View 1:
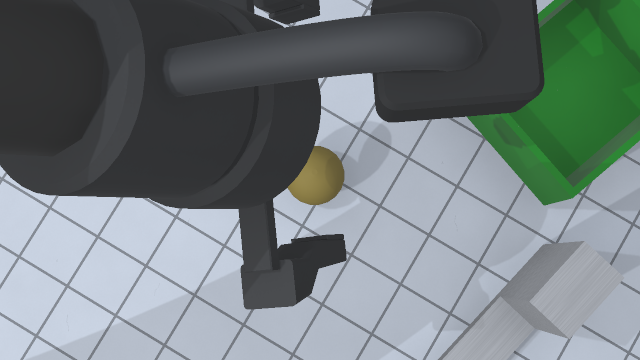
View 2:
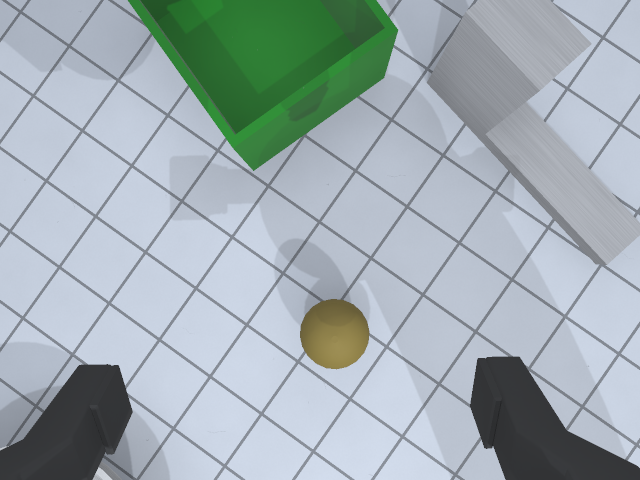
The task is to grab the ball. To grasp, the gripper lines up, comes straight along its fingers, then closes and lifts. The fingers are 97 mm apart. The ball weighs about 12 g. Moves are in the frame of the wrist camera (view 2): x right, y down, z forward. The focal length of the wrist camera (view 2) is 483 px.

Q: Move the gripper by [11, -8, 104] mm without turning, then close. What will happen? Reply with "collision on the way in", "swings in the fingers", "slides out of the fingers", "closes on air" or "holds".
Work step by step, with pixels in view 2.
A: Open fingertips: [233, 308] and [429, 304]
Their height above the table: 13 mm
Way in: clear.
The fingers overlap it by 26 mm from their tips.
Width at the pads: 33 mm
Once gripped, the pads press on it head-on.
Weight: about 12 g
Center of mass: [334, 333]
The pads can hold that.
Answer: holds
